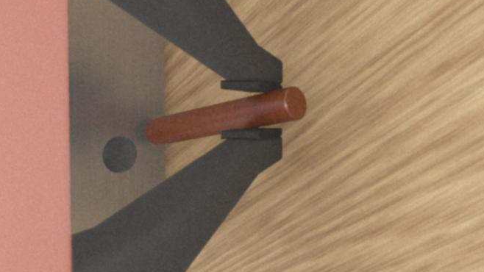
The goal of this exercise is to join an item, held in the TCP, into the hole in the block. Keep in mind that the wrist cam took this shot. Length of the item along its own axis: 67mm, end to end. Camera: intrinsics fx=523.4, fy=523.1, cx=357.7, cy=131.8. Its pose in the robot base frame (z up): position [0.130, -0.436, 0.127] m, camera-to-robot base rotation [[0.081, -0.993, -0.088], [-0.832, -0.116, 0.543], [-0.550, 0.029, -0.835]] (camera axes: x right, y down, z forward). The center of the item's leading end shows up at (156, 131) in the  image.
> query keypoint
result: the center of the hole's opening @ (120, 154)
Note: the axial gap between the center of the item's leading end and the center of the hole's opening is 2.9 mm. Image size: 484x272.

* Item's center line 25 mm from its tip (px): (202, 122)
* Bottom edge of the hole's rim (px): (118, 173)
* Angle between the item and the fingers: 63 degrees
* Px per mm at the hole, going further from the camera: 2.7
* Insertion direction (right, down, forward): [-0.84, -0.03, 0.55]
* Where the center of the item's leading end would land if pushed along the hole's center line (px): (151, 131)
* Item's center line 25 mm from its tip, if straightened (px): (203, 134)
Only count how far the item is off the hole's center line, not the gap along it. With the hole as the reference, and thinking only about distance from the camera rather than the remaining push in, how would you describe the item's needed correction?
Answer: Closer to the camera
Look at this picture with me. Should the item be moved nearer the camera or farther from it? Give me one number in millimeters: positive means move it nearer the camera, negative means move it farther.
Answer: +12 mm
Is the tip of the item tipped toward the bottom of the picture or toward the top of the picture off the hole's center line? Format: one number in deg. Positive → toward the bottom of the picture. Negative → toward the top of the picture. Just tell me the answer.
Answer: 9
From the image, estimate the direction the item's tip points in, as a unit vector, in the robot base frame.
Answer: [-0.24, 0.97, 0.00]
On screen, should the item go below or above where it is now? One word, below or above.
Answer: below
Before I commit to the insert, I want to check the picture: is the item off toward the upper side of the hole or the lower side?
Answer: It's off toward the upper side in the picture.
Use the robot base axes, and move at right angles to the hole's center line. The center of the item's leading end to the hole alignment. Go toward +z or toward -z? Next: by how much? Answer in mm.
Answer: 13 mm +z
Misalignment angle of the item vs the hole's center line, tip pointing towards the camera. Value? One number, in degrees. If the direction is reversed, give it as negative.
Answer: -1
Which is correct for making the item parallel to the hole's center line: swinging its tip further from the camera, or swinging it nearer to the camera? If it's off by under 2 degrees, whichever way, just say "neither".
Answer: neither
